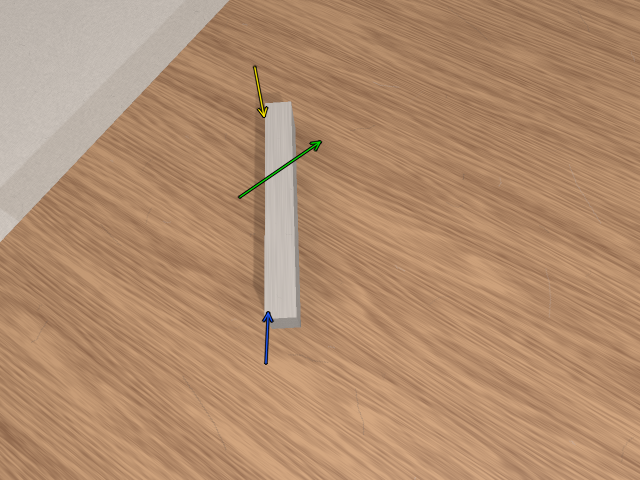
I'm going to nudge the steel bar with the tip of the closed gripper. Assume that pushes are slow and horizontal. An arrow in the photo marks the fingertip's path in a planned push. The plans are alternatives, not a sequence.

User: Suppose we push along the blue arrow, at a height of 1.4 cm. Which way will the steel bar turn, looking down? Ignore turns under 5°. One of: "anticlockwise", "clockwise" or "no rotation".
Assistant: no rotation

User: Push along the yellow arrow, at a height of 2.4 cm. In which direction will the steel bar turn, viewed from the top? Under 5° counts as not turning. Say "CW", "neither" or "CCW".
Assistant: neither
